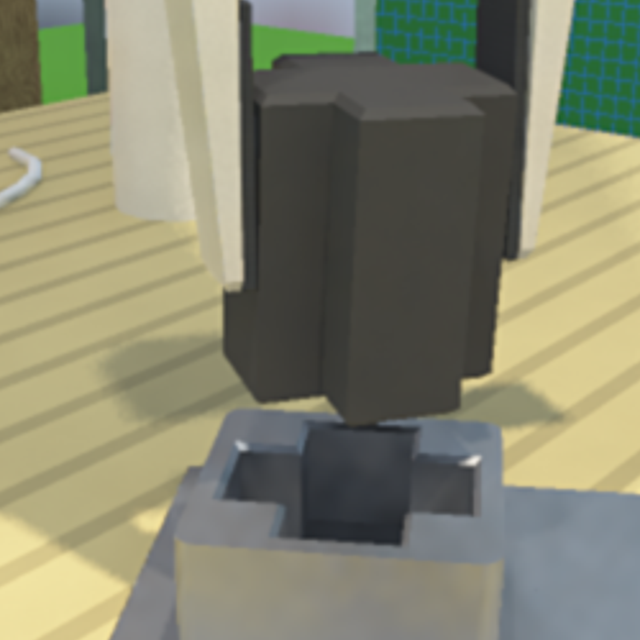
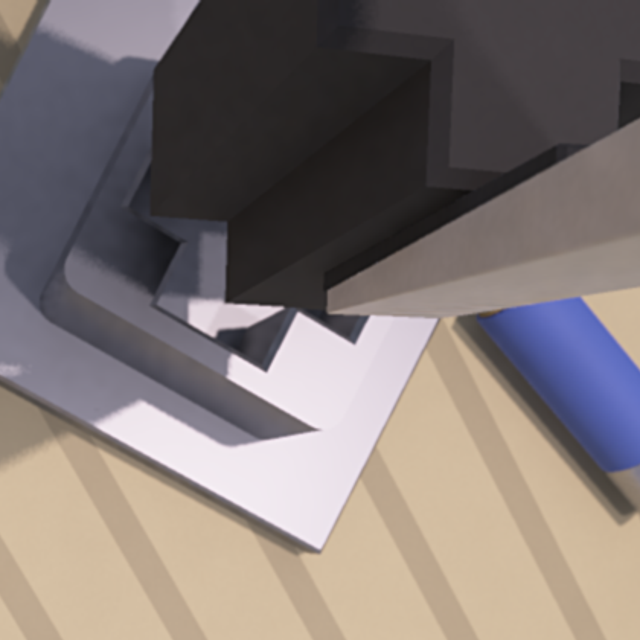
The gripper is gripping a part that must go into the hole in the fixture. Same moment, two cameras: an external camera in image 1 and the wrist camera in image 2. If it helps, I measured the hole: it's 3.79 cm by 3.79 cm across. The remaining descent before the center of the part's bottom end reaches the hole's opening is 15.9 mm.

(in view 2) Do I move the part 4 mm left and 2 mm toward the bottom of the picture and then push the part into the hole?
No. That move goes the wrong way. Roll the part 26° clockwise, as seen from its rear end. Shift the part 4 mm right and 2 mm toward the bottom of the picture. Then push it straight in.
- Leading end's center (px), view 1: (356,370)
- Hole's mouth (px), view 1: (351,477)
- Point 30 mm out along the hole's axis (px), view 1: (355,294)
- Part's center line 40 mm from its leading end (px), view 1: (369,114)
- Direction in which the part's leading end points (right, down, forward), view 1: [-0.04, 0.92, 0.39]
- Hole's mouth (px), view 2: (271,216)
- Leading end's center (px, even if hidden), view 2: (291,159)
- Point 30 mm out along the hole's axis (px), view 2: (377,136)
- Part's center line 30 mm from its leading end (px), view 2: (431,44)
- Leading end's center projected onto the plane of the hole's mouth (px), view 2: (244,199)
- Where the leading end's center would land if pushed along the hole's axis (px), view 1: (354,463)
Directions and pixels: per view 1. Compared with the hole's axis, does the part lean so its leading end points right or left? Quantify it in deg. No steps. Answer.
Left, 1°
